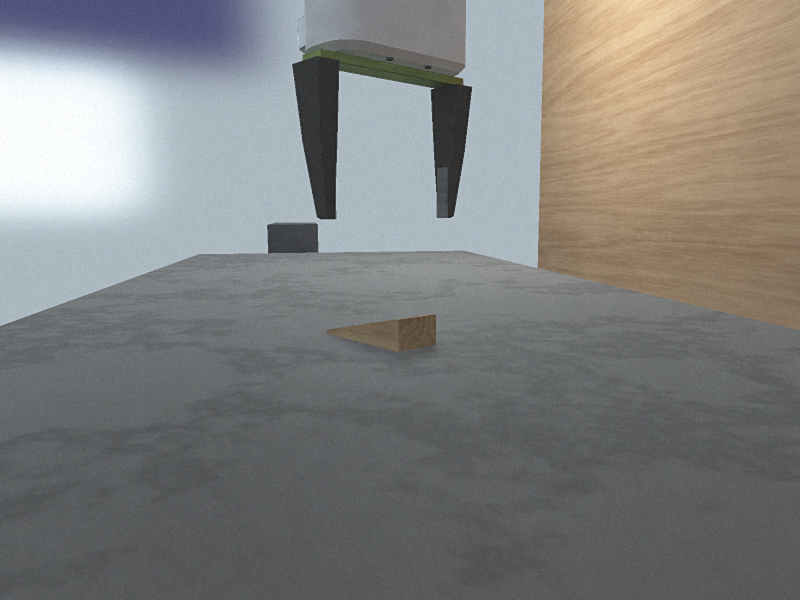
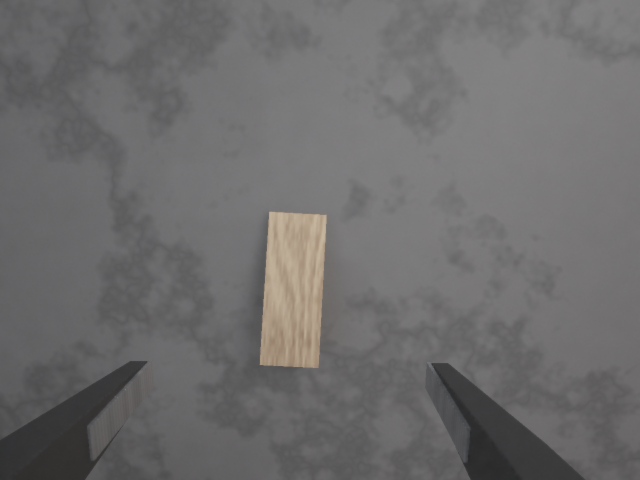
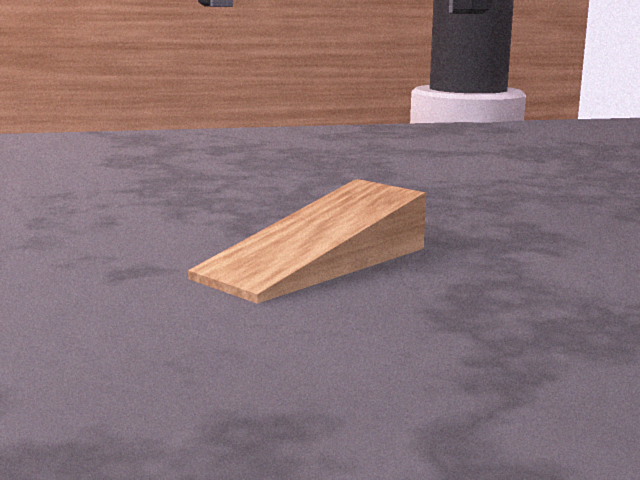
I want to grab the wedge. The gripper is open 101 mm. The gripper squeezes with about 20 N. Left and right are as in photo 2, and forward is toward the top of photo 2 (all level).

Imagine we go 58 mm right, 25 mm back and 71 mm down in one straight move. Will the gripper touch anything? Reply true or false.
true
